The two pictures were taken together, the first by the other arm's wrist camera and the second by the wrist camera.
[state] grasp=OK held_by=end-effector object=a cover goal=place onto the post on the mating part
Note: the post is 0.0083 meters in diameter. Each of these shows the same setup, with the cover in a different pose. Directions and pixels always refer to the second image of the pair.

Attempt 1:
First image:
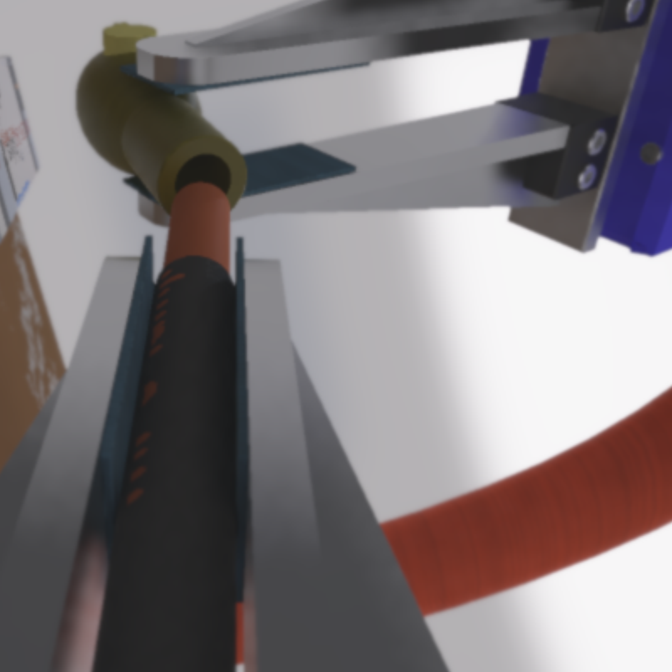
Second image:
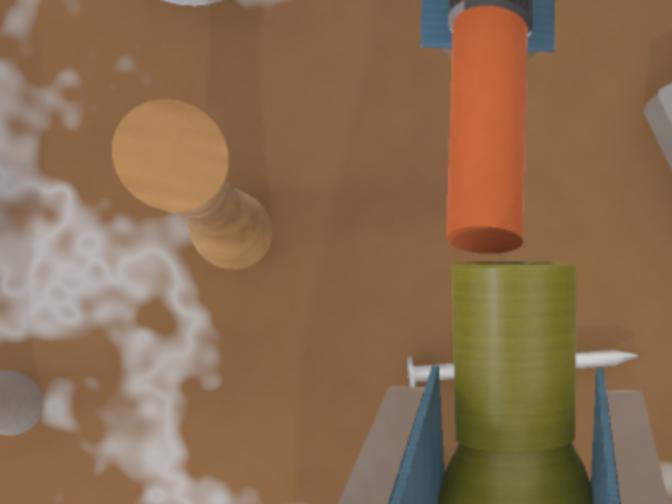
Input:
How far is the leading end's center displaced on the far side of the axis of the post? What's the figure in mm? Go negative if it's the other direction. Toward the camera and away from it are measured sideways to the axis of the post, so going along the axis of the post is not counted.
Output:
0
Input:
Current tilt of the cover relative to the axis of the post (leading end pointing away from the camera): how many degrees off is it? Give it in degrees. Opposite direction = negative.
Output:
-21
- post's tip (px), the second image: (484, 240)
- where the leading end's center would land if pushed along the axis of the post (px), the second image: (514, 240)

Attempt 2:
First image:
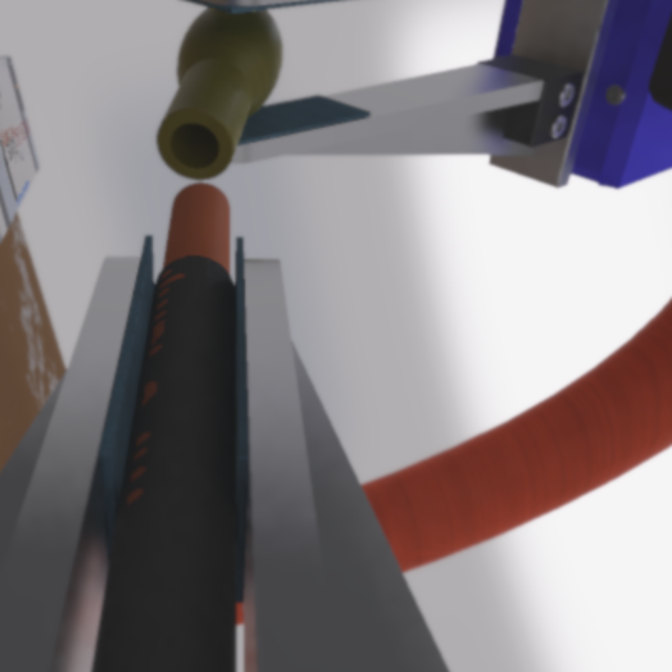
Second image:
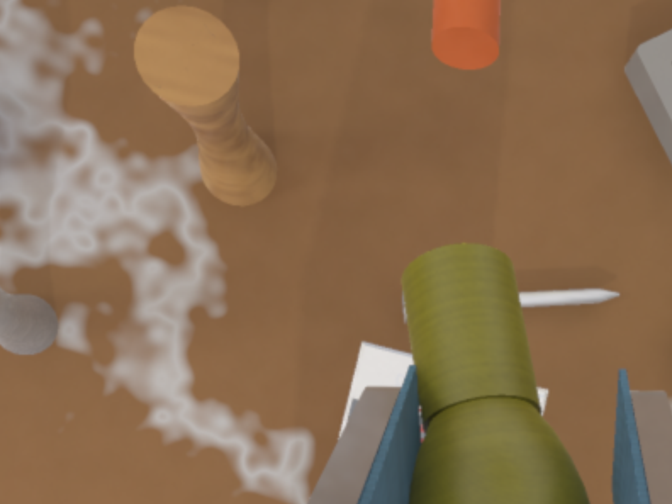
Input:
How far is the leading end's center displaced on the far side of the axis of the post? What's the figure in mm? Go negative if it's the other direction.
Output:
2
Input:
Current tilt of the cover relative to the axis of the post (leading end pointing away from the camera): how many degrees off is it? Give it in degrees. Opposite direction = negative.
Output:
11
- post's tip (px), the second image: (465, 49)
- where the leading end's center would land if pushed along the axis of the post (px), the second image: (465, 58)
